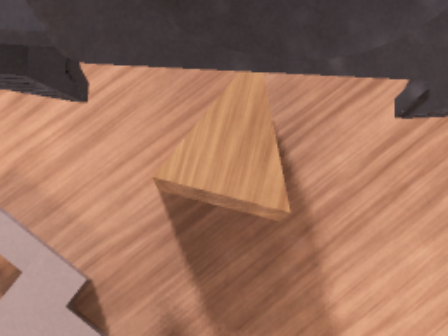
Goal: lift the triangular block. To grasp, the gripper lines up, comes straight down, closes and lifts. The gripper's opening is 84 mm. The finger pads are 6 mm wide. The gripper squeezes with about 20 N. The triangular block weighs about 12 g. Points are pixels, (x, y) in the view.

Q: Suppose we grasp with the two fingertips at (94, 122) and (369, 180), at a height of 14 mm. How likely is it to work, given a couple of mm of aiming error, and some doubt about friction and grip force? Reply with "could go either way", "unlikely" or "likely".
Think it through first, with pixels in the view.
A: Way in: clear.
The fingers overlap it by 9 mm from their tips.
Width at the pads: 29 mm
Once gripped, the pads press on it about 25° from head-on.
Weight: about 12 g
Center of mass: (231, 153), 0 mm horizontally from the middle of where it's gripped
The pads can hold that.
Answer: likely
